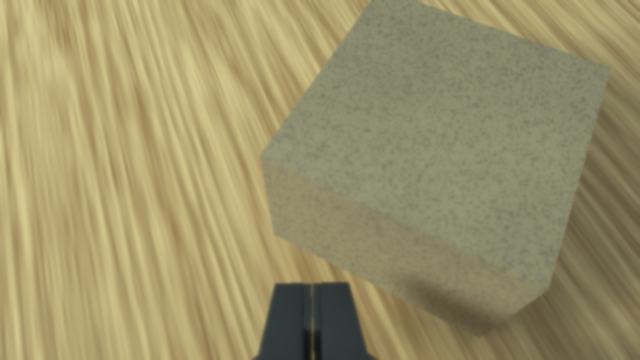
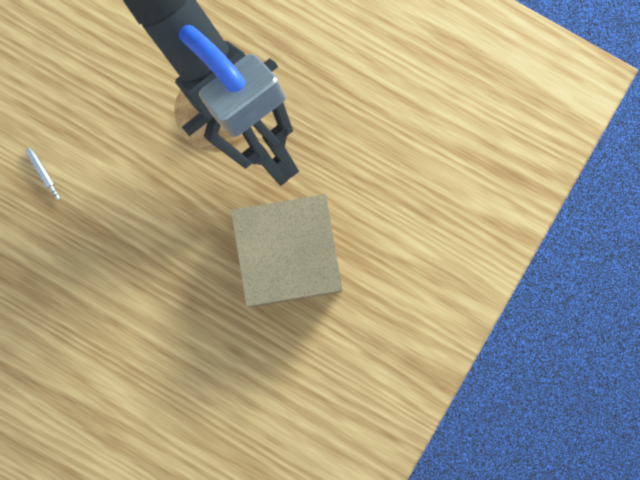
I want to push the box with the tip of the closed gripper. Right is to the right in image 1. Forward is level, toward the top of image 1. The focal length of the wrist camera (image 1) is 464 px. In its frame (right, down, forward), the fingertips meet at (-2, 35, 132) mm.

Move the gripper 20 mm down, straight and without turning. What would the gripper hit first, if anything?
Nothing

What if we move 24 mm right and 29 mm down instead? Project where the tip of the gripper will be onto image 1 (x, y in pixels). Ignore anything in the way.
(383, 327)
